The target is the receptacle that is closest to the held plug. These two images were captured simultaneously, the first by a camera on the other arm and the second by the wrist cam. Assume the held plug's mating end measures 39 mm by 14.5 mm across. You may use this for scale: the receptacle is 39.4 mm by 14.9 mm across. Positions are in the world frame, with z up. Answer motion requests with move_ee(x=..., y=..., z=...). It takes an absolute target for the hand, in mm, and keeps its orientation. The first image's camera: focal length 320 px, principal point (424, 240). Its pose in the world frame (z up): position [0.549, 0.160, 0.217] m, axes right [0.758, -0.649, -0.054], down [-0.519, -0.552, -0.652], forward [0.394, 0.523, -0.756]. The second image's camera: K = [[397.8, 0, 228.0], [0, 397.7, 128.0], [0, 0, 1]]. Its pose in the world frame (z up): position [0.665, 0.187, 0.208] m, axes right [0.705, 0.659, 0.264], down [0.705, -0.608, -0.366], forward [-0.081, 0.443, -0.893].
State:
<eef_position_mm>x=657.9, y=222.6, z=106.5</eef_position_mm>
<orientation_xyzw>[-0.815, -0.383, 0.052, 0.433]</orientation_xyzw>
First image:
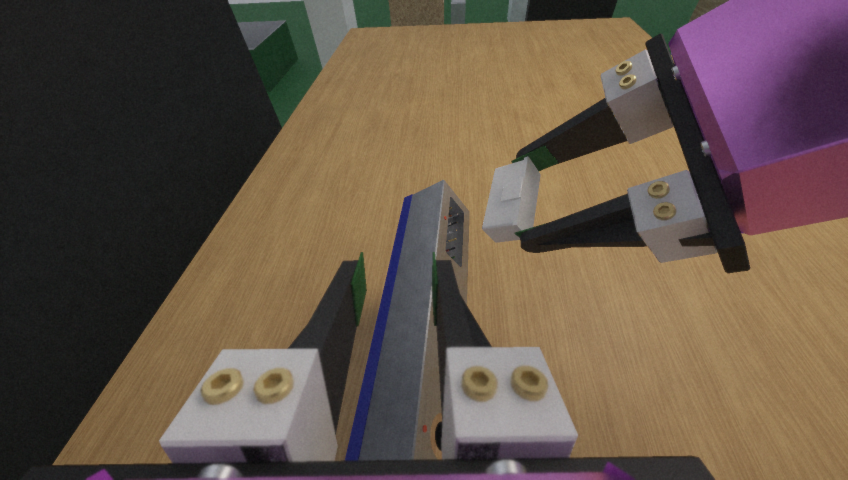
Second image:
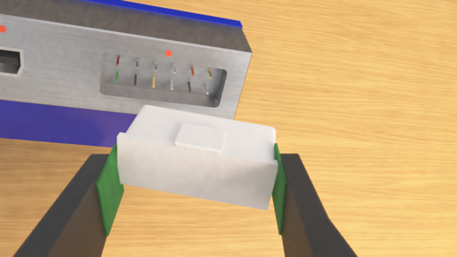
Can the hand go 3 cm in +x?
move_ee(x=687.9, y=222.6, z=106.5)
